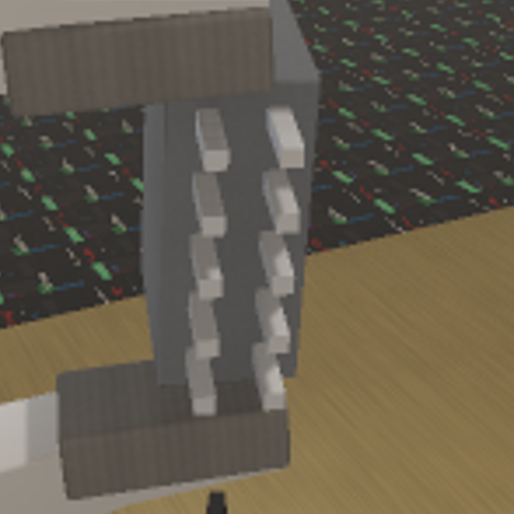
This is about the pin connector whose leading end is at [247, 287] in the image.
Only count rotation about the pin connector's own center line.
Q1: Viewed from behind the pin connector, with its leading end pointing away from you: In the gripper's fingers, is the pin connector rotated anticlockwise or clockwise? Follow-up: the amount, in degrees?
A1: Anticlockwise, 6°

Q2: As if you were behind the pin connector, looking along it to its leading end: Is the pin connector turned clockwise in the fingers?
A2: No

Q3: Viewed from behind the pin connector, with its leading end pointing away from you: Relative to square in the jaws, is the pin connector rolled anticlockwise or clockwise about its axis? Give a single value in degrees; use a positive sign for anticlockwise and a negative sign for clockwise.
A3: 6
